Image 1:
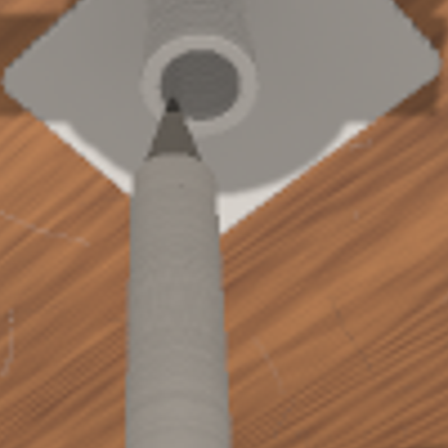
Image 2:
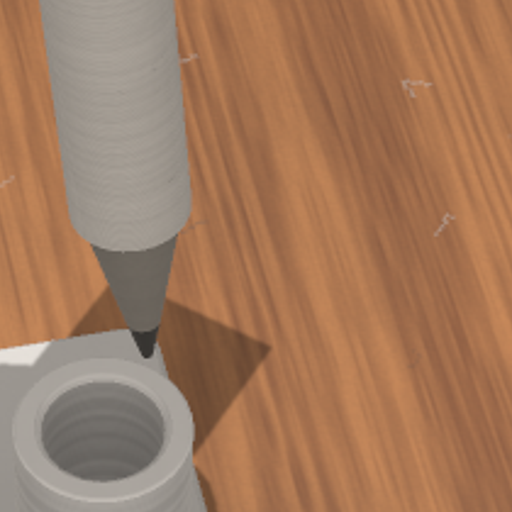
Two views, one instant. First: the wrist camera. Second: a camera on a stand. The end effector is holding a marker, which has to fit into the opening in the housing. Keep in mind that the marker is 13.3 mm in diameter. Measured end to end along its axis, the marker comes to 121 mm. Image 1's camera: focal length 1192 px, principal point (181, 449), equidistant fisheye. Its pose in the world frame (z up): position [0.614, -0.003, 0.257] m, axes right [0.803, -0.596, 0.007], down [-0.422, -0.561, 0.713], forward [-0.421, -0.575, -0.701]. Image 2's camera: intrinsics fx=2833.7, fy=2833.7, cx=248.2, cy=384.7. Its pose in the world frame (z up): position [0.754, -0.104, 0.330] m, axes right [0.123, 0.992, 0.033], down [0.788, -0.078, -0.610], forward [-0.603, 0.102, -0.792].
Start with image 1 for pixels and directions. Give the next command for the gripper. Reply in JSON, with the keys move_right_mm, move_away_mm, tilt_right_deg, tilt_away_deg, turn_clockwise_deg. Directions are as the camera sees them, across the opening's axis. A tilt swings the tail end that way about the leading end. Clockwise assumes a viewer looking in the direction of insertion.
{"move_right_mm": 4.9, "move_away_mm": 3.1, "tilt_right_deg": 0, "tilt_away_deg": -5, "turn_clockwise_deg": 0}
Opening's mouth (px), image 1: (200, 88)
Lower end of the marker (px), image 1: (172, 100)
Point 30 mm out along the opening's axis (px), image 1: (204, 175)
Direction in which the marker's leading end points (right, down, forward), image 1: [-0.01, -0.77, 0.64]
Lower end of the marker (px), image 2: (147, 354)
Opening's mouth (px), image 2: (103, 426)
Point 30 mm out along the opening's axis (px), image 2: (101, 260)
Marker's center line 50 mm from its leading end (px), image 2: (110, 33)
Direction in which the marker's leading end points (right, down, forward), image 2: [0.05, 0.64, 0.77]
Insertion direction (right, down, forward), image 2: [-0.03, 0.61, 0.79]
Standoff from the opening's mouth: 10.2 mm
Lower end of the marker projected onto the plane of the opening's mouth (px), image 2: (146, 407)
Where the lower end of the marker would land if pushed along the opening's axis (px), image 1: (172, 73)
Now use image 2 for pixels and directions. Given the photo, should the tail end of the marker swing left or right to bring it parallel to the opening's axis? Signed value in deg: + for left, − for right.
-5
